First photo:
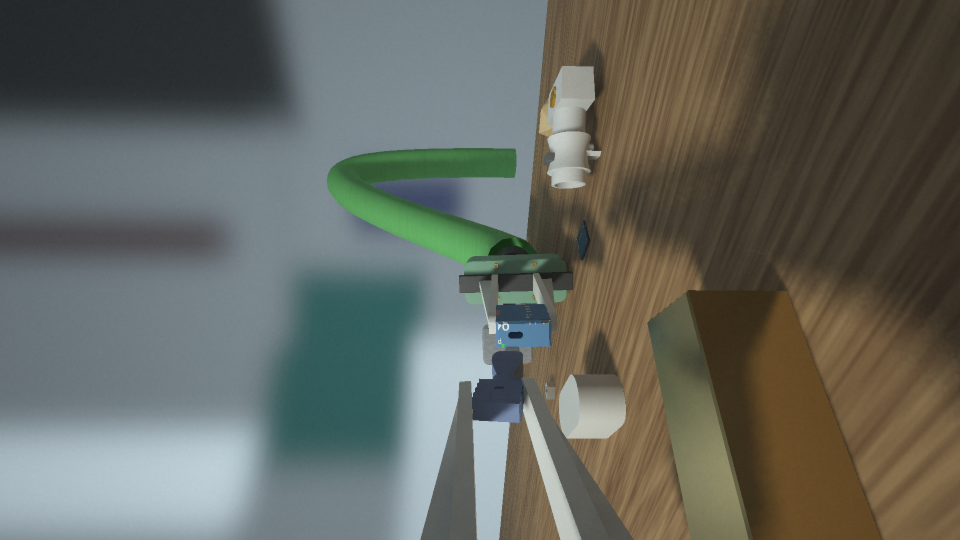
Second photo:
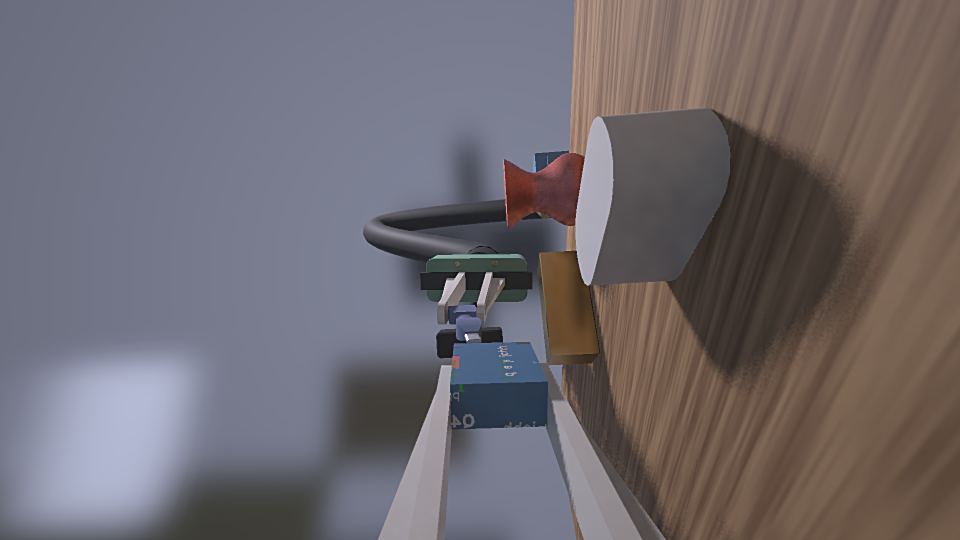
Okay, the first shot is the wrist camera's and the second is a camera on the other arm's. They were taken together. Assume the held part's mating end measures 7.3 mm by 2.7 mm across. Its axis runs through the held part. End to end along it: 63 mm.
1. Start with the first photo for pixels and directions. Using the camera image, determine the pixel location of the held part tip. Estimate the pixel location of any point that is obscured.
[512, 349]

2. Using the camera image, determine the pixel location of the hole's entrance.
[515, 335]

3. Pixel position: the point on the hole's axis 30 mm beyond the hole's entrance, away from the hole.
[518, 355]

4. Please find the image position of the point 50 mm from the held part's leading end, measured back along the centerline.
[500, 394]

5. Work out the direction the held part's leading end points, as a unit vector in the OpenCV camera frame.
[0.17, -0.13, 0.98]

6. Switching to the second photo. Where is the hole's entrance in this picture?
[481, 359]

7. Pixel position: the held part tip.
[474, 341]

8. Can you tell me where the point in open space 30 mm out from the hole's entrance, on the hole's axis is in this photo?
[479, 334]

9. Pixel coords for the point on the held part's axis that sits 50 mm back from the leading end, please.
[463, 315]

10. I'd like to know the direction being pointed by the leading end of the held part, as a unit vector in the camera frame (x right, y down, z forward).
[0.15, 0.13, -0.98]

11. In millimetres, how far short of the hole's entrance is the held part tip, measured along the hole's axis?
25 mm

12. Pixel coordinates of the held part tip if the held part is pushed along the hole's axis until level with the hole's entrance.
[475, 362]

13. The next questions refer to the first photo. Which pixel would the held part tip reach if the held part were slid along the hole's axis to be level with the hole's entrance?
[511, 332]

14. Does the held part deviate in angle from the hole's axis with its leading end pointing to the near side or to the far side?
Far side

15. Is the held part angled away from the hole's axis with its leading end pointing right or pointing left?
Right

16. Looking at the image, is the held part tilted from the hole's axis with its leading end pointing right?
Yes

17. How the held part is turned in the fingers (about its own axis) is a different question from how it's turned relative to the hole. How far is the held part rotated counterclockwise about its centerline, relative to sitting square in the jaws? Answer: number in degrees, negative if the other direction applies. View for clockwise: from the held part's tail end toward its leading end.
0

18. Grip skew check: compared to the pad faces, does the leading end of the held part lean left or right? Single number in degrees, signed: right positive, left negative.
12

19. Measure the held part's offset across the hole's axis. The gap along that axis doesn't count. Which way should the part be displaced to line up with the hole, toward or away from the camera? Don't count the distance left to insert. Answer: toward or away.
away
